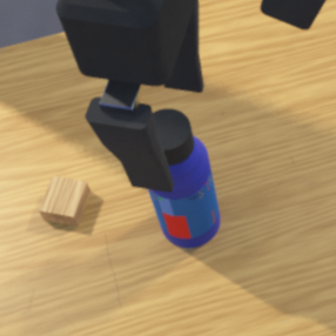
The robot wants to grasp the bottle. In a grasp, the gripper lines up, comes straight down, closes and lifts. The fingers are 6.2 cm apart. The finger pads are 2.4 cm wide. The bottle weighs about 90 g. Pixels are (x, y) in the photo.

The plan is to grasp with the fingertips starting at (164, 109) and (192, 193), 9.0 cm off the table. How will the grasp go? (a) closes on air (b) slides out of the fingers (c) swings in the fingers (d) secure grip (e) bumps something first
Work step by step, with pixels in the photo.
Way in: clear.
The fingers overlap it by 2.3 cm from their tips.
Width at the pads: 3.0 cm
Once gripped, the pads press on it about 25° from head-on.
Weight: about 90 g
Center of mass: (180, 184), 0.4 cm horizontally from the middle of where it's gripped
The pads can hold that.
Answer: d
